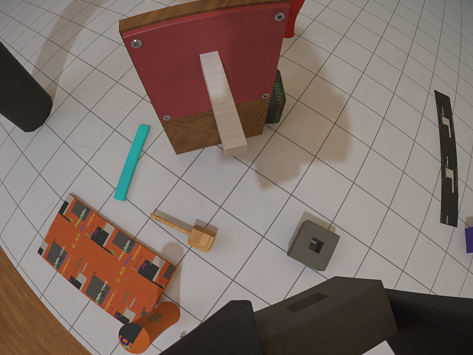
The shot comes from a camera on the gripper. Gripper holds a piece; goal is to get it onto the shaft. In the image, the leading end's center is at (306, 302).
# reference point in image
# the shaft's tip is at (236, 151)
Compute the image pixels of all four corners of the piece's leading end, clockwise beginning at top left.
(248, 313), (335, 275), (383, 279), (256, 341)

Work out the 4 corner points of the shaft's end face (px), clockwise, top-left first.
(225, 149), (247, 144), (246, 153), (225, 158)

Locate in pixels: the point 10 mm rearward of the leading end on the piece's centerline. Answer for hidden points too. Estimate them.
(317, 330)

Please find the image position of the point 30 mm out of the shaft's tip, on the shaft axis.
(254, 214)

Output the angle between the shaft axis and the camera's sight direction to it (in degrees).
68

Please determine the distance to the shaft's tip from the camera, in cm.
12.5 cm

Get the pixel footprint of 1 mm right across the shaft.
2.2

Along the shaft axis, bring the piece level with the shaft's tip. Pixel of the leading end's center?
(247, 108)

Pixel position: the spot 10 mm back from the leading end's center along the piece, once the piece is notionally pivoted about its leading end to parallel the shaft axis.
(314, 332)

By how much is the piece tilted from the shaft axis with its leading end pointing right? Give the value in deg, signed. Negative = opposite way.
-6

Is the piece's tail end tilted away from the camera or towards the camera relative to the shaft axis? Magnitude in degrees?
1 degree away

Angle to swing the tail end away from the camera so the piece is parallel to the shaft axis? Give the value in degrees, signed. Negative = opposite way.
-1

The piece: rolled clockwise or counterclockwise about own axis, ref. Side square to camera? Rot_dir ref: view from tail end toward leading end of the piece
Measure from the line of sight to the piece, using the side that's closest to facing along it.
Clockwise

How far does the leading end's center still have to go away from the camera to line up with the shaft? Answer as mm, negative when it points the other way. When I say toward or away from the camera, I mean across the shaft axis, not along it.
+35

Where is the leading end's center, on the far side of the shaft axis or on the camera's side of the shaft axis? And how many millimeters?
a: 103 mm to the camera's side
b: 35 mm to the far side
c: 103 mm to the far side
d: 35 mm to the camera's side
d

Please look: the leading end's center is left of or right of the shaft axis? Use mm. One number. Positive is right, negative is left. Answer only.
+9
